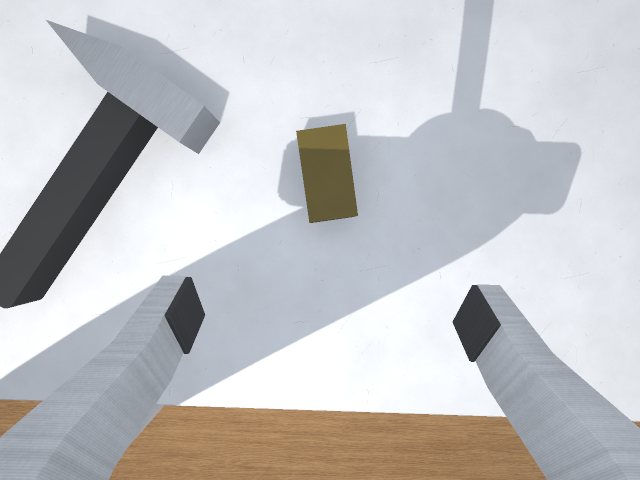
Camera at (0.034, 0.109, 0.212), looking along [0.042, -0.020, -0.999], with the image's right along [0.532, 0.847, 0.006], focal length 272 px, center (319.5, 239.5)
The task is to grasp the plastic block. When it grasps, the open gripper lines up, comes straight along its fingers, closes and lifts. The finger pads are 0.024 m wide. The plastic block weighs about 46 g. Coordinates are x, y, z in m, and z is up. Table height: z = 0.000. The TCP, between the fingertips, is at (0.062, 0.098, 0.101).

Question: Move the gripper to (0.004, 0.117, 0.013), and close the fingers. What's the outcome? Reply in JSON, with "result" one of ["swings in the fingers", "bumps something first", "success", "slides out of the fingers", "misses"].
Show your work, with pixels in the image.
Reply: Open fingertips: (231, 184) and (379, 188)
Their height above the table: 0.013 m
Way in: clear.
The fingers overlap it by 0.021 m from their tips.
Width at the pads: 0.034 m
Once gripped, the pads press on it head-on.
Weight: about 46 g
Center of mass: (326, 176)
The pads can hold that.
Answer: {"result": "success"}
